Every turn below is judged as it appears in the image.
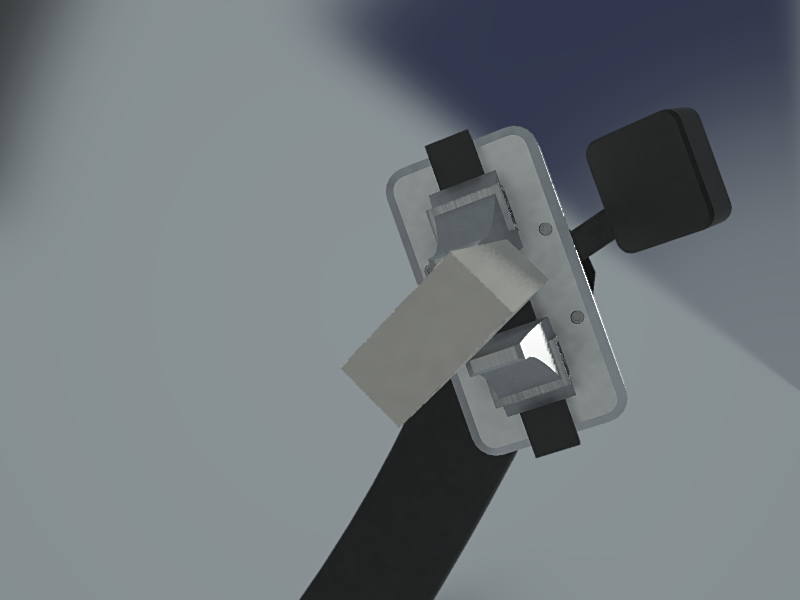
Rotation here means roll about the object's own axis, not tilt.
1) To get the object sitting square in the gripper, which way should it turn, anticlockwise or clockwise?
clockwise
